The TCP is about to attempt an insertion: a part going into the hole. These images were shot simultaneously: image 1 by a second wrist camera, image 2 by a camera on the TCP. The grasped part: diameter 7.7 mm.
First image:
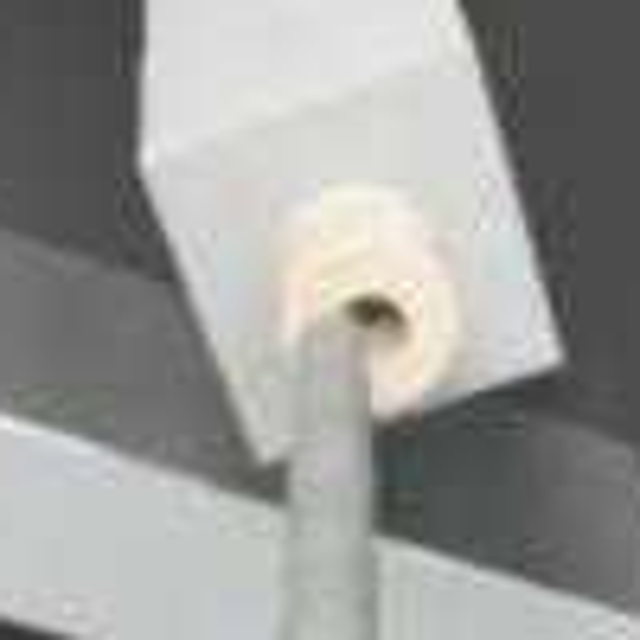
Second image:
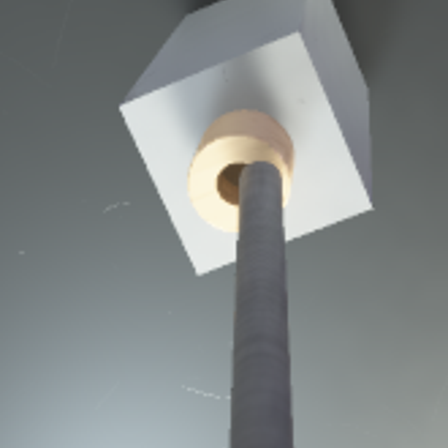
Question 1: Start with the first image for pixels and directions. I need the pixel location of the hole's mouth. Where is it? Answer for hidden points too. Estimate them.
(371, 330)
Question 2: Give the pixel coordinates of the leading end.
(331, 346)
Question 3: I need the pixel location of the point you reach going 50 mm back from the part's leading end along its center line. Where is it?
(330, 534)
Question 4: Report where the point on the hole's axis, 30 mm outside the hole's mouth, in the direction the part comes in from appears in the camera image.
(395, 456)
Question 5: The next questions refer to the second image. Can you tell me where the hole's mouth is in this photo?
(238, 184)
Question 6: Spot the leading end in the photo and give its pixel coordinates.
(260, 180)
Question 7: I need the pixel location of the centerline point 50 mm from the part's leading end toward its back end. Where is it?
(261, 310)
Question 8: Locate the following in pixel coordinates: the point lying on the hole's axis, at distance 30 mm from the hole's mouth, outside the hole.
(222, 240)
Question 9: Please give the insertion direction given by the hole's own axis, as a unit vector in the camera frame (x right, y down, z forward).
[0.03, -0.43, 0.90]
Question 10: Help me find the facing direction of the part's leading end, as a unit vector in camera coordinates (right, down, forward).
[-0.04, -0.50, 0.86]
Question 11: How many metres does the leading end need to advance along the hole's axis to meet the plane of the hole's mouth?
0.002 m
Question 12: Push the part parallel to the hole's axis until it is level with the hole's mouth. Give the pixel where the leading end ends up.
(261, 178)
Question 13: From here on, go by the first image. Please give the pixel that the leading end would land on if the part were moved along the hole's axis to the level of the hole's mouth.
(331, 340)
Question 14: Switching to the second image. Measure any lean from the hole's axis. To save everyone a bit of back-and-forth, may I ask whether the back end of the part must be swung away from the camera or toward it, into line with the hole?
Toward
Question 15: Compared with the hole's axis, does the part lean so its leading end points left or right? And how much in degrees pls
Left, 5.0°
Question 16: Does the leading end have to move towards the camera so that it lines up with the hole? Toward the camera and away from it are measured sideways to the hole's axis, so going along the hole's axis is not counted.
No
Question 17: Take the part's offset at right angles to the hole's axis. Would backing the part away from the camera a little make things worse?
No
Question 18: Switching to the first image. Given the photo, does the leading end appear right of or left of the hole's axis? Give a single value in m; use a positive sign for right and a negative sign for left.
-0.004
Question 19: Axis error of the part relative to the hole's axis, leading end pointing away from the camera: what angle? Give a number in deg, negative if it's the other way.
5.4
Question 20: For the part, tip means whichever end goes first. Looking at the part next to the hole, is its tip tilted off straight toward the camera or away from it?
Its tip is tilted off away from the camera.
